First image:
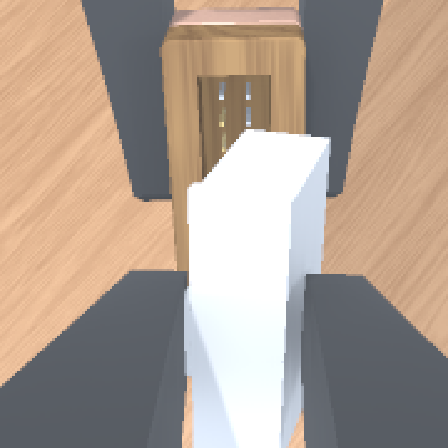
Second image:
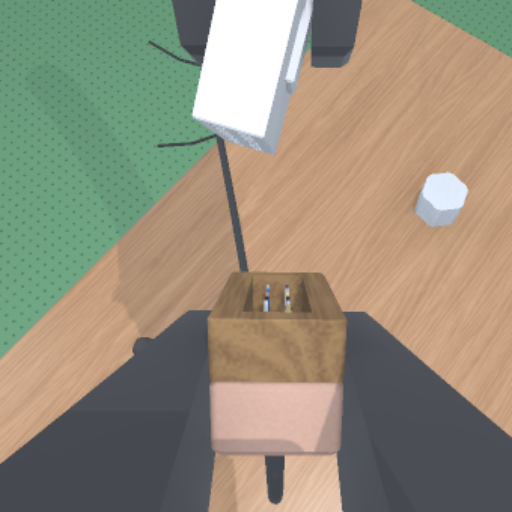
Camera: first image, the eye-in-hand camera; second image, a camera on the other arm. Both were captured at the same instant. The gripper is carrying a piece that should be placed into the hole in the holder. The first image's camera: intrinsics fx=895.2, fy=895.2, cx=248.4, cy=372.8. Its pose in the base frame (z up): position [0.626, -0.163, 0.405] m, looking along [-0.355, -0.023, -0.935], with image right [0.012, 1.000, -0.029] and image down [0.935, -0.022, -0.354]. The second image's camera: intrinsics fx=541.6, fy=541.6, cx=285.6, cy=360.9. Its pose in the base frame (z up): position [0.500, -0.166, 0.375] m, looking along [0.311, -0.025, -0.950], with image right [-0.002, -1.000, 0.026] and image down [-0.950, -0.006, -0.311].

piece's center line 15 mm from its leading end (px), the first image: (254, 315)
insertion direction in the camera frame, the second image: [-0.01, 0.95, 0.31]
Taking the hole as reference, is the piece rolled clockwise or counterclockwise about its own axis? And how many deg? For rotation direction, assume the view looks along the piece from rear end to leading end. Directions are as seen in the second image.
clockwise, 2.4 degrees
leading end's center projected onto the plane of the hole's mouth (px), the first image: (278, 189)
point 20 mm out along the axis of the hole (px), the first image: (234, 241)
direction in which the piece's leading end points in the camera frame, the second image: [-0.27, 0.92, 0.29]
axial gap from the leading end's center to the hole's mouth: 27 mm
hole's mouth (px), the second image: (277, 290)
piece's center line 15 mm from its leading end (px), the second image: (262, 49)
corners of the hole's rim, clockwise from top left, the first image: (196, 75), (270, 74), (272, 290), (208, 291)
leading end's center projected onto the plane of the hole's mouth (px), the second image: (242, 290)
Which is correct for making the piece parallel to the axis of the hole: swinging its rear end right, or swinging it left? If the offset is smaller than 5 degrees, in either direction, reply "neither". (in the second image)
left
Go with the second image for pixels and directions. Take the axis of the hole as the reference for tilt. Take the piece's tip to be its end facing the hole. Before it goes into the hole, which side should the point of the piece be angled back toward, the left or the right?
It should be angled back toward the right.
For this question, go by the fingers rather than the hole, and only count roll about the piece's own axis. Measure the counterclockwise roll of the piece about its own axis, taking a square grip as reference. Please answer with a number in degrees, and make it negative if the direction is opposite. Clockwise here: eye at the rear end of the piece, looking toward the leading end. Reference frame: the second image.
0.1
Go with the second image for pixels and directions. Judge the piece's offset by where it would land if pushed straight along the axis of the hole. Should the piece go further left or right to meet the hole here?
right
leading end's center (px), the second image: (240, 140)
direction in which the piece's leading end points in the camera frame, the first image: [0.26, -0.53, 0.80]
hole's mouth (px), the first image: (237, 190)
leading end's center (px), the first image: (282, 262)
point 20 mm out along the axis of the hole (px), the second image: (278, 182)
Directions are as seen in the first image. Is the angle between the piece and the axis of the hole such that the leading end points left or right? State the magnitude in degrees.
right, 14.9 degrees
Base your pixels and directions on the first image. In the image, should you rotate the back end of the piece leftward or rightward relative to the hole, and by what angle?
Rightward, 14.9°
